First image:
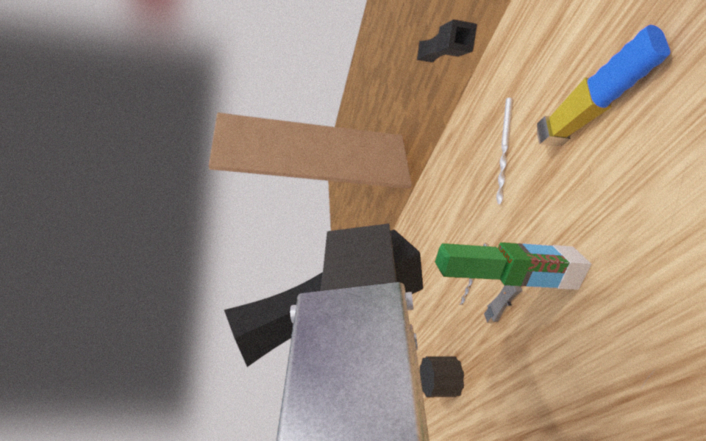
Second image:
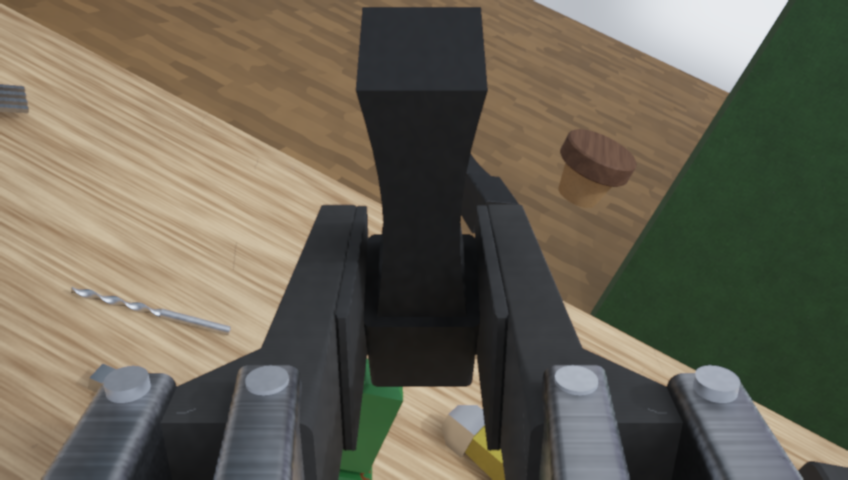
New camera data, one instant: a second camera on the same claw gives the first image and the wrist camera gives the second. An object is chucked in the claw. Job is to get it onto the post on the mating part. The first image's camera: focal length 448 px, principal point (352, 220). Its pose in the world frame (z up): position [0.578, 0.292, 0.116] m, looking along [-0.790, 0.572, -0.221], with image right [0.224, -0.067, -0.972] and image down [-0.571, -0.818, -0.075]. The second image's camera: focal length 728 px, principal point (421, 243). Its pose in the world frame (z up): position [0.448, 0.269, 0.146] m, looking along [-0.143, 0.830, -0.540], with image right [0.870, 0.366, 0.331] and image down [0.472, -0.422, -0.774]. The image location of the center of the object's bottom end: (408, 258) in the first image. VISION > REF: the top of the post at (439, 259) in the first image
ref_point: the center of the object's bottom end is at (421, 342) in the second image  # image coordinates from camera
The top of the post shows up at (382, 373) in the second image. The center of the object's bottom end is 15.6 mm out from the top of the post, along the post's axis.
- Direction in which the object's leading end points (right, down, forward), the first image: [0.88, -0.36, 0.30]
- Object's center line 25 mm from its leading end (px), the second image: (421, 268)
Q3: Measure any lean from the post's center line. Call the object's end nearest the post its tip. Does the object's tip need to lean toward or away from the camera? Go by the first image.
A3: It needs to lean toward the camera.
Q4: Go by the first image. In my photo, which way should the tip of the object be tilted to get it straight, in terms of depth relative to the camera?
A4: Toward the camera
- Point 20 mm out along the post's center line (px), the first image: (393, 256)
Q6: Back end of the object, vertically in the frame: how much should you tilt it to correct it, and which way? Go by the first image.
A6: 26°, up
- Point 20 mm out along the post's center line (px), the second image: (413, 304)
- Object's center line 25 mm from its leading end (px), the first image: (351, 284)
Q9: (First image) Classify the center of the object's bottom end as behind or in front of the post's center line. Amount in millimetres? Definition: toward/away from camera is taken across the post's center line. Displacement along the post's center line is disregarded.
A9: 6.1 mm in front
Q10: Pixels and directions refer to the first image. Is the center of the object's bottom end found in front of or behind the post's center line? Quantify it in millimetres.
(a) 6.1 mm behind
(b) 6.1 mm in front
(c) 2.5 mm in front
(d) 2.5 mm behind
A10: b
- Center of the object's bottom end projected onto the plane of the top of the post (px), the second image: (396, 395)
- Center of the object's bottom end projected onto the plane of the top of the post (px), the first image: (445, 260)
